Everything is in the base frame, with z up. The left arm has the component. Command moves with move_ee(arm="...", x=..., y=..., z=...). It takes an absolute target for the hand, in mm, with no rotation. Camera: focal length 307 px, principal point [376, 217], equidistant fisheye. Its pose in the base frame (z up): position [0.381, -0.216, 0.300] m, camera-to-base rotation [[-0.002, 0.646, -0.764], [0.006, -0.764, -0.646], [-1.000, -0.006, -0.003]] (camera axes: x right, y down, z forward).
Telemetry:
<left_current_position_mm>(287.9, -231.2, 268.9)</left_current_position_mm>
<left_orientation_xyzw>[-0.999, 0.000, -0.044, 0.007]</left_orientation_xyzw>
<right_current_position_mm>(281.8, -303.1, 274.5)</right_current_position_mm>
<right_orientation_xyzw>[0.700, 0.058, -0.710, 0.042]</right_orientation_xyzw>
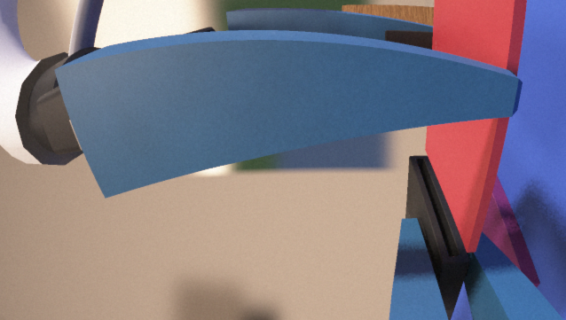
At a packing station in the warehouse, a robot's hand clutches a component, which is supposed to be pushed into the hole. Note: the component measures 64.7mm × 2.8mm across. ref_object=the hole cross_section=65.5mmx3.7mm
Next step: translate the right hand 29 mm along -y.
move_ee(arm="right", x=281.8, y=-332.1, z=274.5)
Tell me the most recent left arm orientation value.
[-0.999, 0.000, -0.044, 0.007]
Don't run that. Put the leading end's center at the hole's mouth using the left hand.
move_ee(arm="left", x=280.4, y=-240.1, z=271.1)
